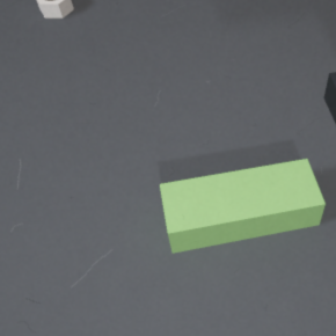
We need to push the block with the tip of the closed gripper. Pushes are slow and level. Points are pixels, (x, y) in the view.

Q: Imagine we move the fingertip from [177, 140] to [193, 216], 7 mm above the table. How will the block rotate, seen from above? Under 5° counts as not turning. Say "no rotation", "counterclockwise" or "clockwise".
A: counterclockwise
